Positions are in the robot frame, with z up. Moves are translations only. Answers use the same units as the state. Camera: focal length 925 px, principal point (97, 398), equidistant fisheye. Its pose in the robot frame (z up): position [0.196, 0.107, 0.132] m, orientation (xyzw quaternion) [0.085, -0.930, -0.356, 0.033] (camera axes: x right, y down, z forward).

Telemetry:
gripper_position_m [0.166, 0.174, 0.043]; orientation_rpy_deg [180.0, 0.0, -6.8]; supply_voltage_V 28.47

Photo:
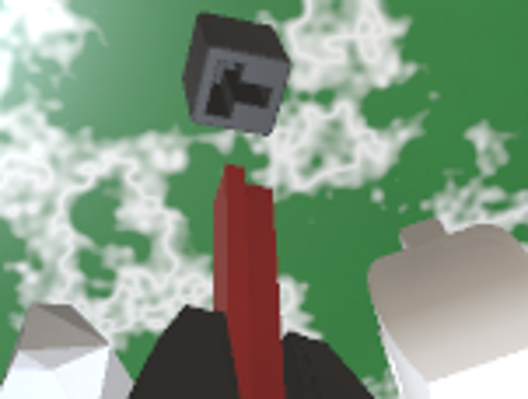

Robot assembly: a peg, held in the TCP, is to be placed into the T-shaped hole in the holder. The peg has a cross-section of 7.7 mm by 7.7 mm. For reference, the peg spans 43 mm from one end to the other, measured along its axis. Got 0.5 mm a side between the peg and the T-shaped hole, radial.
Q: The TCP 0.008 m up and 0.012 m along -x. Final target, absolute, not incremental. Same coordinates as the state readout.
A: [0.154, 0.174, 0.051]
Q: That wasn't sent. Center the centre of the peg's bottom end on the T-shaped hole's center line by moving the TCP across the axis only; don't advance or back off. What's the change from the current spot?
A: [0.003, -0.012, 0.000]
